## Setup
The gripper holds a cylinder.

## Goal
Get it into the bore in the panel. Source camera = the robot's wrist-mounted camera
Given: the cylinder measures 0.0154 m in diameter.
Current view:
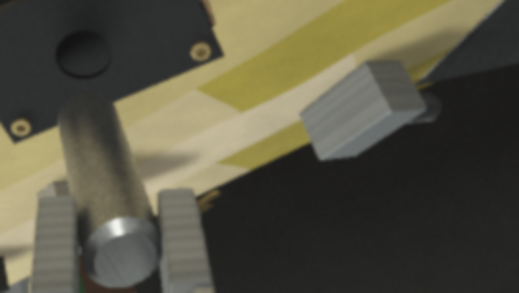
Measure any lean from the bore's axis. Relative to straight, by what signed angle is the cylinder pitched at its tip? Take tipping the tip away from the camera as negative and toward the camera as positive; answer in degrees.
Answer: -8.6°

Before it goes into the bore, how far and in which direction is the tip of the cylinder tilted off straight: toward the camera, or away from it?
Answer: 8.6° away from the camera

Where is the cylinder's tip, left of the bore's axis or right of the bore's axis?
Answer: right

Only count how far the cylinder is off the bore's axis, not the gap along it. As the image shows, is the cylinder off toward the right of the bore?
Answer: Yes

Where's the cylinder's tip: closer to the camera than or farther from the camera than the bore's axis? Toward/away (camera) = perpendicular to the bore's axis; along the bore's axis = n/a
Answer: farther

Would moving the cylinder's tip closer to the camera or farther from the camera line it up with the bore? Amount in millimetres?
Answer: 6.6 mm closer

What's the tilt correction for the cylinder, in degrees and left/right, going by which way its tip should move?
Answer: 6.9° right

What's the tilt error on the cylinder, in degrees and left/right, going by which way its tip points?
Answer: 6.9° left

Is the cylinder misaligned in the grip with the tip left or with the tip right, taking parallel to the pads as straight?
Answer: left
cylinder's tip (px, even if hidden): [87, 115]
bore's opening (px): [83, 55]
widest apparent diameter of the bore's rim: 57 px
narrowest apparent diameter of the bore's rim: 48 px
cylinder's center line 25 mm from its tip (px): [100, 167]
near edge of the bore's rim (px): [83, 30]
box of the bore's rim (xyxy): [55, 30, 112, 79]
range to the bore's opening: 18.8 cm
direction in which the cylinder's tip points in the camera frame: [-0.21, -0.32, 0.92]
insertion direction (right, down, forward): [-0.09, -0.46, 0.88]
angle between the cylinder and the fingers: 12.0°
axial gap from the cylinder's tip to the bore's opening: 19.3 mm
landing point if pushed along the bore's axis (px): [86, 75]
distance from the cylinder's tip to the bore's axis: 6.6 mm
